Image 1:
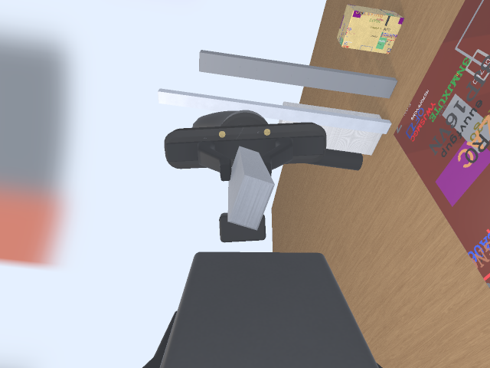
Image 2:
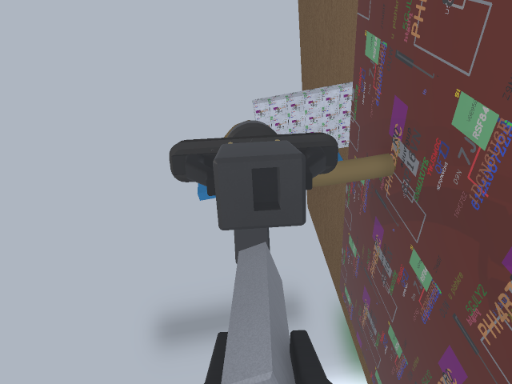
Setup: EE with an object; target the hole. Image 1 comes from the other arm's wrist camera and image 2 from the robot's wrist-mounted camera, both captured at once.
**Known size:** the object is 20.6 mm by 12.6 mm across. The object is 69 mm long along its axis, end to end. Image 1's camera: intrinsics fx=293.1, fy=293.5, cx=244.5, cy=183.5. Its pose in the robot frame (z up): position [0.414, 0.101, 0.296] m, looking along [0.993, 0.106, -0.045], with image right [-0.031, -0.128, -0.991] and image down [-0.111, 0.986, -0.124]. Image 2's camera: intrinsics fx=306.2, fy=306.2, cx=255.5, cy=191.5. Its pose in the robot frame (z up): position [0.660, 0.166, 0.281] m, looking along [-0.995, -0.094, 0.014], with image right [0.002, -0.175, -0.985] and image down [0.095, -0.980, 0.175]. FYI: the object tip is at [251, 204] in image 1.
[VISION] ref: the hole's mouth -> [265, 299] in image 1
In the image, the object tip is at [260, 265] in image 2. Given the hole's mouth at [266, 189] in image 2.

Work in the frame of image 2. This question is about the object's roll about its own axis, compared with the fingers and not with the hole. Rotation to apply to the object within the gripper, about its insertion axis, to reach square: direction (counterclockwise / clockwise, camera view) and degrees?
clockwise, 22°

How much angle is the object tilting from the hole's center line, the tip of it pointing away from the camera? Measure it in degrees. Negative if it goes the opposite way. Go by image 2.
1

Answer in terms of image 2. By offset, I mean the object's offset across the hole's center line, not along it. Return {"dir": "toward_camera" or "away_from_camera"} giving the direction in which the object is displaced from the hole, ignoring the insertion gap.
{"dir": "away_from_camera"}

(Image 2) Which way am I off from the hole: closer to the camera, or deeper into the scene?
Deeper into the scene.

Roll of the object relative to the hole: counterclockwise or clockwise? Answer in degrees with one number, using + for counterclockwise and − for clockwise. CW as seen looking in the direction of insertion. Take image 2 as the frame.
18

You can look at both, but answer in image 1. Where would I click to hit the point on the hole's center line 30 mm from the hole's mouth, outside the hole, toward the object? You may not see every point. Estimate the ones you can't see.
[260, 255]

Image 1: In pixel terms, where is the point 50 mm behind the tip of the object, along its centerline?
[244, 172]

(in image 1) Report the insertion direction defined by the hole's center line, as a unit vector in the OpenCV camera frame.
[0.00, 0.30, -0.95]

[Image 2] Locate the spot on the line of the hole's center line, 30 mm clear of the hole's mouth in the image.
[272, 210]

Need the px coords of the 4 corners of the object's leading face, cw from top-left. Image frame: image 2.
[241, 251], [264, 243], [279, 278], [257, 286]

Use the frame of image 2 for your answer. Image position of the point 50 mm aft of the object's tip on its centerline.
[261, 352]

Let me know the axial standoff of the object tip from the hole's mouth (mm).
19.1 mm

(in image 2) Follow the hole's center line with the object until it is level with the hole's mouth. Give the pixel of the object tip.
[258, 245]

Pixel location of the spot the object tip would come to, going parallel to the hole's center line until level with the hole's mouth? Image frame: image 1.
[252, 225]

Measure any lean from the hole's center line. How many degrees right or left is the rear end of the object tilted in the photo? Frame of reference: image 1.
3° left.

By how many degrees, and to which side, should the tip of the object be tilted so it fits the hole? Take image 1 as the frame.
3° to the left

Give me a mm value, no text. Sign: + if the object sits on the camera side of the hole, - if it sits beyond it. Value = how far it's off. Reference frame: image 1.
29.8

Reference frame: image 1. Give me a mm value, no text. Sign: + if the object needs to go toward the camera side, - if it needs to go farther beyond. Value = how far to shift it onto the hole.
-29.8
